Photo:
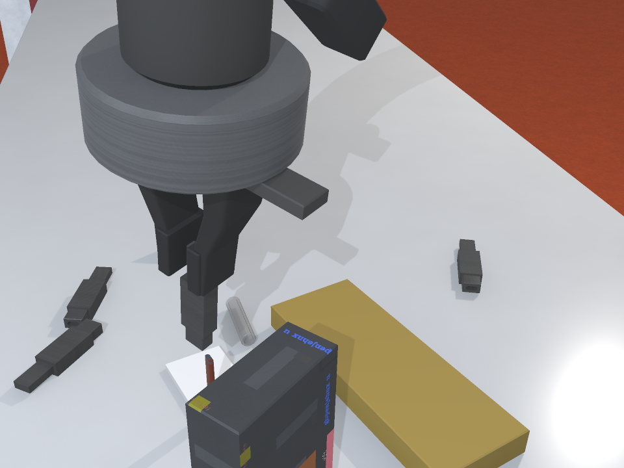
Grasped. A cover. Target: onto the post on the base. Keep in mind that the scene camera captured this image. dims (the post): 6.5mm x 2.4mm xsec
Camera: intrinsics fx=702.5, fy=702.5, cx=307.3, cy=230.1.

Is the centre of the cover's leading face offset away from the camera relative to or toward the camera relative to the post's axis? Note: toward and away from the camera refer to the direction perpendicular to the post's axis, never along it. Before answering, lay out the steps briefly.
Lower end at (199, 341), post at (209, 358)
Gap along the axis ≈ 12.1 mm
Pushed straight on, it lands at (200, 361)
Its miss has a component of 2.4 px toward the camera
Scale that way ≈ 1.39 px/mm
Offset = 2.4 / 1.39 = 1.7 mm
=> Toward
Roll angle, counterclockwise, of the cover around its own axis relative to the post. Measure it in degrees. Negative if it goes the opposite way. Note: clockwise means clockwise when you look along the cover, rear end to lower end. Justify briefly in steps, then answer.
Across its lower end, its midline runs from (190, 335) to (207, 347)
Matched to the post, that would run from (194, 333) to (203, 349)
So it's rolled about 22° counterclockwise
=> 22
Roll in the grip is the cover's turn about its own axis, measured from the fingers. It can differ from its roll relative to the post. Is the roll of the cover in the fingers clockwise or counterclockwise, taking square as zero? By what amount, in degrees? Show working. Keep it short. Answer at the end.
Across its lower end, its midline runs from (190, 335) to (207, 347)
Square in the fingers, that would run from (190, 335) to (207, 347)
So it's rolled about 0°
=> 0 deg
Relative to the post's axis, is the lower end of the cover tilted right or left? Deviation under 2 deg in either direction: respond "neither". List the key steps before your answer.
Lower end at (199, 341)
20 mm back along its center line: (199, 311)
If it were straight, that would be at (196, 305)
The difference has a component of 2.4 px right
At about 2.28 px/mm, that's 2.4 / 2.28 = 1.1 mm
Its rear end leans asin(1.1 / 20) = 3° that way, so its lower end points left
=> Left
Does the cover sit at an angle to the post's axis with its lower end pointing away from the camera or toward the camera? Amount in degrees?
Away, 10 deg
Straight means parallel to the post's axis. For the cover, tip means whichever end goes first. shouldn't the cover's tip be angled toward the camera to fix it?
yes
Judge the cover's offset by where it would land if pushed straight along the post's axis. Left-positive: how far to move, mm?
-4.1 mm
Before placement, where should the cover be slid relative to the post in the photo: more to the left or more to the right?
It should be slid more to the right.
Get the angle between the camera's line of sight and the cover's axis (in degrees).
41 deg
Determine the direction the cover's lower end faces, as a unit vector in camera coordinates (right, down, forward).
[-0.10, 0.77, 0.64]
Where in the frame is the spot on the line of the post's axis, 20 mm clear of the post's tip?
(206, 324)
